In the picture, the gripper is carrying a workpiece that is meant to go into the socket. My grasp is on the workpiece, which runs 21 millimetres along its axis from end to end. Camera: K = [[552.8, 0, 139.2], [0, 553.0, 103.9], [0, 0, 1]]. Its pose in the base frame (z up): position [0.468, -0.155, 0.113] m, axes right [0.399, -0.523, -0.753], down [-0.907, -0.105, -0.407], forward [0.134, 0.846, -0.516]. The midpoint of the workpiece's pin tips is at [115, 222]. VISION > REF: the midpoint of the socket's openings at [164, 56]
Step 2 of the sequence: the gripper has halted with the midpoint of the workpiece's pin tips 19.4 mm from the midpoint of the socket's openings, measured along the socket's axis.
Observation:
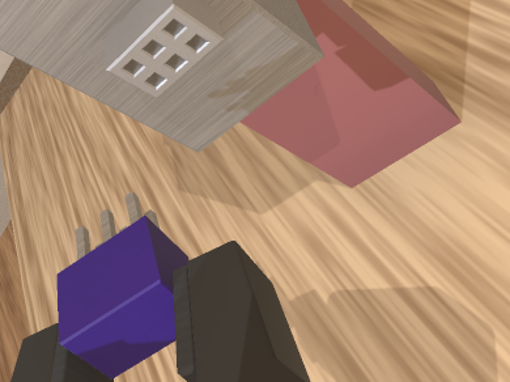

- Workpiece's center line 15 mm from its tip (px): [128, 294]
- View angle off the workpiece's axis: 42°
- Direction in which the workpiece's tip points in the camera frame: [-0.15, -0.50, 0.85]
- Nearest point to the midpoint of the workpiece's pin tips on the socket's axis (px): [182, 144]
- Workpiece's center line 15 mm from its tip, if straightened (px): [123, 311]
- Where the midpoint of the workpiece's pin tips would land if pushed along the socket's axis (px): [108, 134]
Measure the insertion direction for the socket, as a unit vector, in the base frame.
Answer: [0.69, 0.72, 0.00]
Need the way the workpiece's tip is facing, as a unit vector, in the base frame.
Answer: [0.50, 0.85, -0.12]
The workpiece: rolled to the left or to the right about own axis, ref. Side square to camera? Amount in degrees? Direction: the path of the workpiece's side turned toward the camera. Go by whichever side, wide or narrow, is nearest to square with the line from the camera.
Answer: Left, 30°
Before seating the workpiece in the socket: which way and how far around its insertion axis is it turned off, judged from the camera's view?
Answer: clockwise 15°
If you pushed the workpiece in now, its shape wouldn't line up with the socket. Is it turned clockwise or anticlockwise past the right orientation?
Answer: It's turned clockwise past it.
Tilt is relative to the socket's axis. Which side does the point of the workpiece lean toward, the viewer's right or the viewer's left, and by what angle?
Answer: The viewer's left, 5°
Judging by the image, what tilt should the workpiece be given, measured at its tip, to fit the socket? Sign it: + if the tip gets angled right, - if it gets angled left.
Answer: 5°
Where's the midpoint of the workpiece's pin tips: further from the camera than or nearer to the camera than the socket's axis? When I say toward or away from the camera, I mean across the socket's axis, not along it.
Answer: Further
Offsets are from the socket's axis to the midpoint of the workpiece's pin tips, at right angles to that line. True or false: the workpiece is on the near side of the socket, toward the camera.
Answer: False
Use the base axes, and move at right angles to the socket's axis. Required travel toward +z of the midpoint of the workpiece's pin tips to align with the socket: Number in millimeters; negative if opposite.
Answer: +4.4
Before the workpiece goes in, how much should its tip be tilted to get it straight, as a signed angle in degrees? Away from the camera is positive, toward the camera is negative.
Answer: -15°
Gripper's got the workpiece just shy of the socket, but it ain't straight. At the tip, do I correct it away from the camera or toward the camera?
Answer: Toward
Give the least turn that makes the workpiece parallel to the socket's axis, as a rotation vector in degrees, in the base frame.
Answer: [5, -5, -13]
